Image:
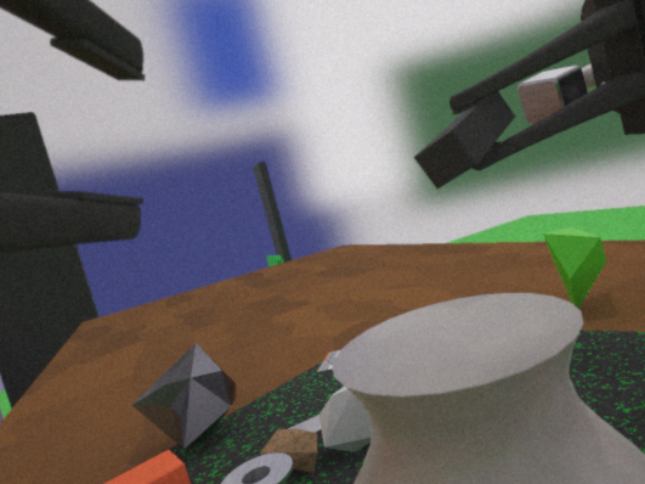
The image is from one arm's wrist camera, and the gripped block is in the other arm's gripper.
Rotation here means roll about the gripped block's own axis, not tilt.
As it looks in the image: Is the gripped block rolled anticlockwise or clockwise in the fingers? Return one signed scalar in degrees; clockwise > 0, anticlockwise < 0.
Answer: -17
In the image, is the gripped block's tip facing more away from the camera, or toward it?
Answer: Toward
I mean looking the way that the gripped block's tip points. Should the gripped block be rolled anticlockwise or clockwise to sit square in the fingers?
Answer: Anticlockwise
